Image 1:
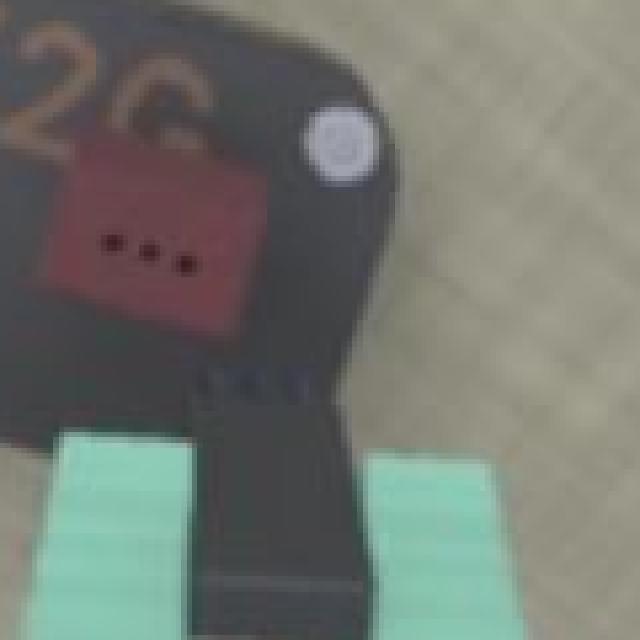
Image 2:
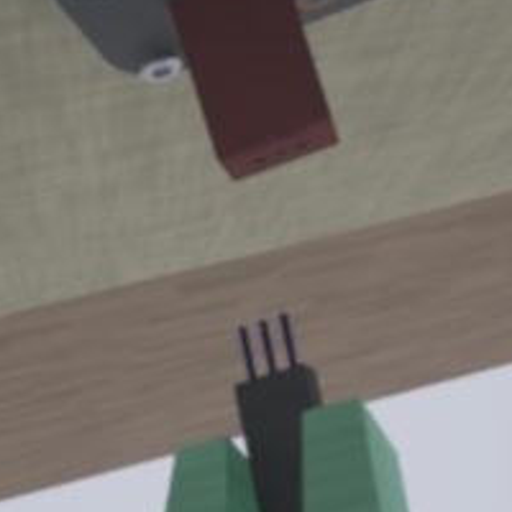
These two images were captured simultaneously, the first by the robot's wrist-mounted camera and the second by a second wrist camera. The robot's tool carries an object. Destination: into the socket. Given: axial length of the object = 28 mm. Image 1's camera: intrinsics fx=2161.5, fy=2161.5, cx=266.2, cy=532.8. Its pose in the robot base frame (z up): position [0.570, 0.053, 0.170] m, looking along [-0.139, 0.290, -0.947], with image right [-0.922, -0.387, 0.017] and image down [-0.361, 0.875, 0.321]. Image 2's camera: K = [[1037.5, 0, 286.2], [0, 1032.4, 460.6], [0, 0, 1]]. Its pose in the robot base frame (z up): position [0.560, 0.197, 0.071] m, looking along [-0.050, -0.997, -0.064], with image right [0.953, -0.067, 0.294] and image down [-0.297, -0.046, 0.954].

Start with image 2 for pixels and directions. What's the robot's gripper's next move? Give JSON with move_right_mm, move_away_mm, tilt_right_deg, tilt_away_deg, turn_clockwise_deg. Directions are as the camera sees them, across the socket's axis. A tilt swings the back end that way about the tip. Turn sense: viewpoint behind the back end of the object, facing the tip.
{"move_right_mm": 7.6, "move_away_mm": 1.0, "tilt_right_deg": 5, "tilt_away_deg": 7, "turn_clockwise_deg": 12}
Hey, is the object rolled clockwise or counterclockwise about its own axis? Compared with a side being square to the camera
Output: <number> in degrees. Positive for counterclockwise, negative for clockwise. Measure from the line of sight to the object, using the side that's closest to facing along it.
21
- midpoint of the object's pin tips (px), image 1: (254, 381)
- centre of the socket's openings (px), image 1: (149, 254)
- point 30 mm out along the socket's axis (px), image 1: (129, 368)
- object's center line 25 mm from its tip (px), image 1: (279, 584)
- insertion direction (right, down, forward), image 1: [-0.02, -0.32, 0.95]
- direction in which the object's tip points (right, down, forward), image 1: [-0.05, -0.45, 0.89]
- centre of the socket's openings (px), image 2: (281, 153)
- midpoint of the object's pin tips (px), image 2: (262, 320)
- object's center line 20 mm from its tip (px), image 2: (298, 493)
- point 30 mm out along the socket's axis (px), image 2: (359, 403)
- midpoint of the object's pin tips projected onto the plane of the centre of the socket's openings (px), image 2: (215, 171)
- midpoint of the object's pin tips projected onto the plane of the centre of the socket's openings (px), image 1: (251, 312)
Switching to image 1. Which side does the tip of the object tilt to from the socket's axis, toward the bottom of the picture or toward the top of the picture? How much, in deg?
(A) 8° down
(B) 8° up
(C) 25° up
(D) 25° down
B
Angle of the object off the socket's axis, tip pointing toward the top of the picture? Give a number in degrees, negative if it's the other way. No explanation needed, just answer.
8
